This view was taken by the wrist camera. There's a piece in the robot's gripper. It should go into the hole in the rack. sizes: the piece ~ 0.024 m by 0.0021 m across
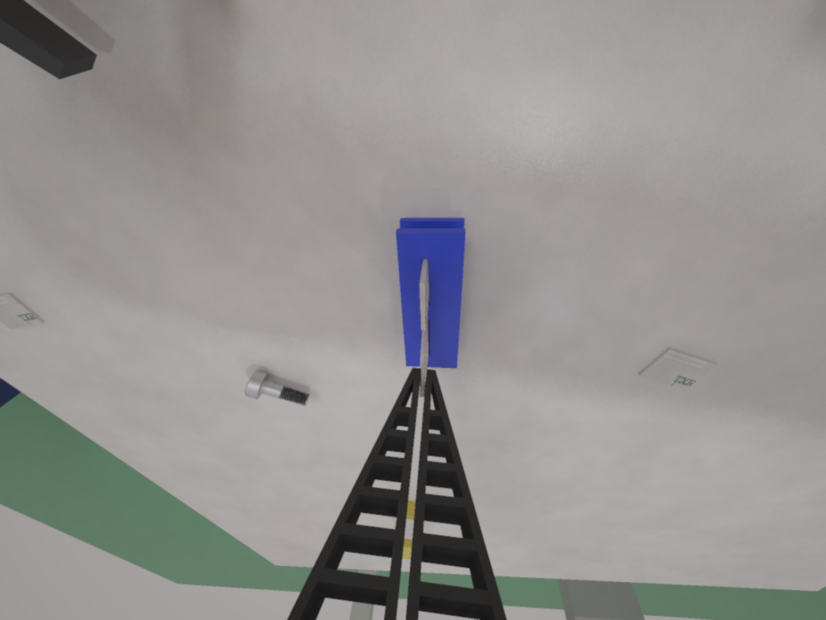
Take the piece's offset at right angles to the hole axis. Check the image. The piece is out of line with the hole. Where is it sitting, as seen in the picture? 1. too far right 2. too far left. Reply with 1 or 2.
2
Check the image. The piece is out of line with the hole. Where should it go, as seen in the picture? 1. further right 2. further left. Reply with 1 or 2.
1
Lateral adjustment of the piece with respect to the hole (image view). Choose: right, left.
Right
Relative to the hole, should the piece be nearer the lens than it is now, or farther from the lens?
Farther
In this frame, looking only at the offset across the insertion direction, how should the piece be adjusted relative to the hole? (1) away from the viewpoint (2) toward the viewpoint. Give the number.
1
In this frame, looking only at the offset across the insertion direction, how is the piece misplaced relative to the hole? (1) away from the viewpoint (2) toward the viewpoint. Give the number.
2
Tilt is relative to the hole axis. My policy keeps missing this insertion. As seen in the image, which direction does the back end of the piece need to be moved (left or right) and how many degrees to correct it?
Left, 3 degrees
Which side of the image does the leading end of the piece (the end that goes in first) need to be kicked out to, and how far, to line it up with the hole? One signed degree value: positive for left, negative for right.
-3°
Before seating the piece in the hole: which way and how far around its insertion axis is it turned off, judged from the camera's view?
clockwise 5°
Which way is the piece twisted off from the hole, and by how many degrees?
Clockwise, 5°
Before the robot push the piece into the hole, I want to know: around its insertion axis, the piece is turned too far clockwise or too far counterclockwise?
Too far clockwise
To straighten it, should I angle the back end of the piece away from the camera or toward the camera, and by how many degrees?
Away from the camera, 7 degrees
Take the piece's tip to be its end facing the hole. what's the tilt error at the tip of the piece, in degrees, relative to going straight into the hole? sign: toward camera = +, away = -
-7°
